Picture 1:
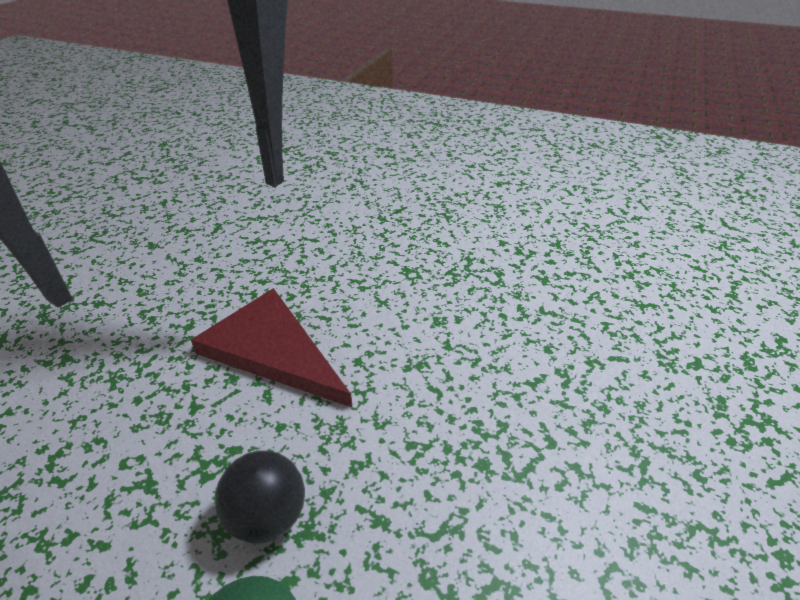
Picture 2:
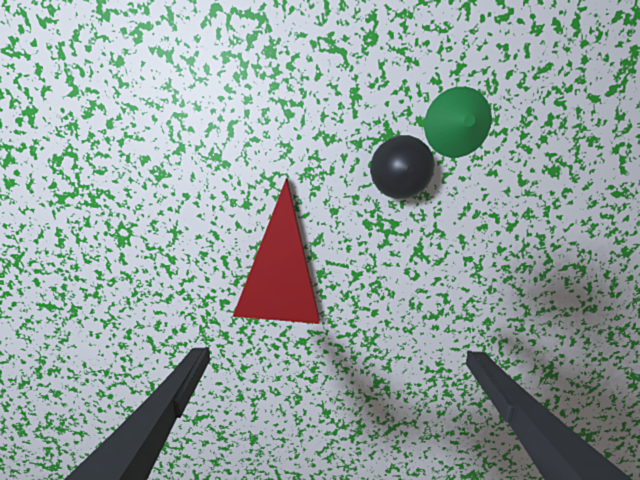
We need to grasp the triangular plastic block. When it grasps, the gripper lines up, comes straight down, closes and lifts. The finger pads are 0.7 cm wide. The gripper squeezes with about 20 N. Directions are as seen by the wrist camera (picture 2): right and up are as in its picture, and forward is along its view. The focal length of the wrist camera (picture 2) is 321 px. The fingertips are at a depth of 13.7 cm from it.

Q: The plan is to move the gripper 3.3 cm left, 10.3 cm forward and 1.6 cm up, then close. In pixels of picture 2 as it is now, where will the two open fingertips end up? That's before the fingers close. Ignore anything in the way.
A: [213, 283] and [359, 285]

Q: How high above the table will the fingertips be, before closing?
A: 0.5 cm

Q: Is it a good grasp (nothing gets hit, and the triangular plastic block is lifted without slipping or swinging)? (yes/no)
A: yes

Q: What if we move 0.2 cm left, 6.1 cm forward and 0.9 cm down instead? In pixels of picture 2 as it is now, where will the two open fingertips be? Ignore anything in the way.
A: [240, 332] and [417, 335]

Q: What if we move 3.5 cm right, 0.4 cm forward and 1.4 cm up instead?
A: [293, 318] and [541, 322]
